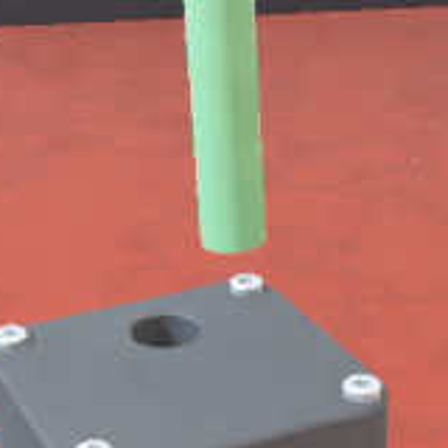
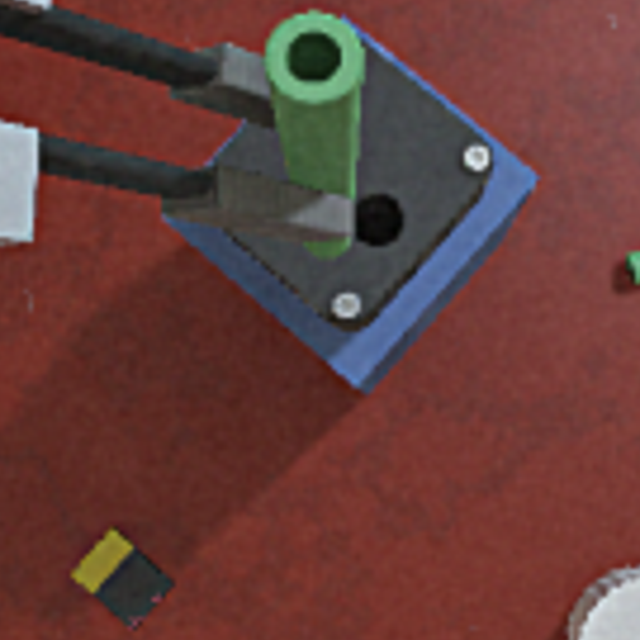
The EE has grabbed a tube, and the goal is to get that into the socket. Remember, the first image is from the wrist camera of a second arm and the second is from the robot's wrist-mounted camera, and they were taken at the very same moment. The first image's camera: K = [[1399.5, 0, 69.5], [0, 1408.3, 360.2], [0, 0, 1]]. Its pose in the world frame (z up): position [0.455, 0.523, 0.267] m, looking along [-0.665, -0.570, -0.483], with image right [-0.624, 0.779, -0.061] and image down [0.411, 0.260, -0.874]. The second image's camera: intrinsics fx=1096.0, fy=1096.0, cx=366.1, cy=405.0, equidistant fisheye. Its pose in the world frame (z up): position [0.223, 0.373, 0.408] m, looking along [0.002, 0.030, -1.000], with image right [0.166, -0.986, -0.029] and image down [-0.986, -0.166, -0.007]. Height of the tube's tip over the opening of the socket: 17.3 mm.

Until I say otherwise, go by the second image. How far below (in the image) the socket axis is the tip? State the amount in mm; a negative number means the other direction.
6

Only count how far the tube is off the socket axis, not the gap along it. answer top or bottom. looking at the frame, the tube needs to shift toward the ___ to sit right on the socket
top
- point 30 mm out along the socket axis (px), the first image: [161, 177]
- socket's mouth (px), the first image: [165, 329]
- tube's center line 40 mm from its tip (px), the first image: [220, 18]
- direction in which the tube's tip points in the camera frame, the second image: [-0.02, 0.01, 1.00]

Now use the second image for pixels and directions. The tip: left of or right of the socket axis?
left

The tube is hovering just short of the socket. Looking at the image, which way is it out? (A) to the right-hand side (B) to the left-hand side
B
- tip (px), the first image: [233, 240]
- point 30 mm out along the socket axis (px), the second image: [374, 196]
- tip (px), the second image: [326, 233]
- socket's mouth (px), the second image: [376, 220]
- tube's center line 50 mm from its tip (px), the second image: [323, 188]
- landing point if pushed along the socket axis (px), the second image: [331, 245]
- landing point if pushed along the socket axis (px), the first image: [233, 325]

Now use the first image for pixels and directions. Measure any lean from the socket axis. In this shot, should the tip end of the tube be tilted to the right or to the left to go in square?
It should be tilted to the left.

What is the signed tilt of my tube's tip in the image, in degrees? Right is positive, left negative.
2.8°
